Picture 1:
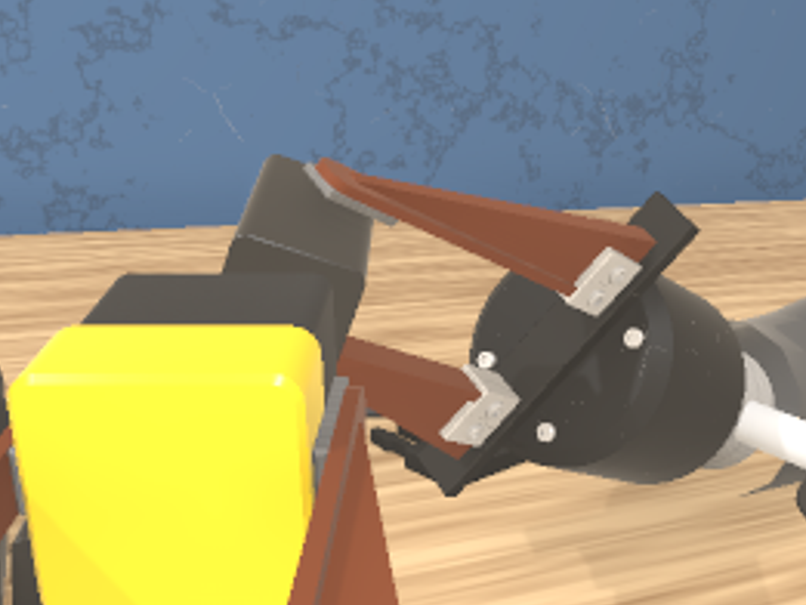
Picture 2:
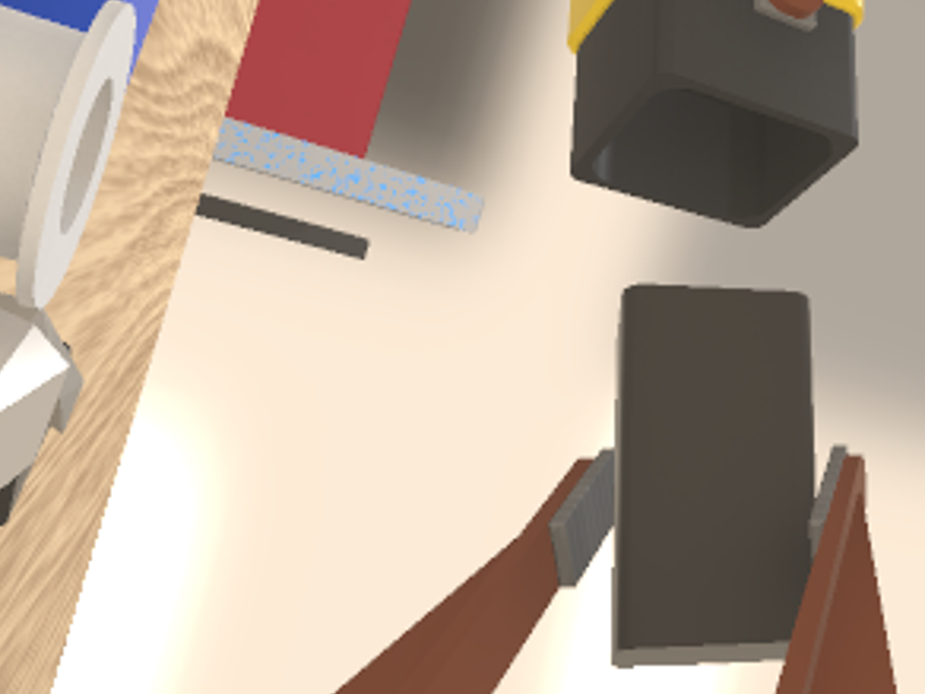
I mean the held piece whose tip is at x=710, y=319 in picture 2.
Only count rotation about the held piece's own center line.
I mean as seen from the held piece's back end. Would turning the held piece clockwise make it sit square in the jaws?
no
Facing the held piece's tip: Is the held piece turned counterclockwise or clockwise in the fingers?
counterclockwise
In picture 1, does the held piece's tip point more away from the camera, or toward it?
toward
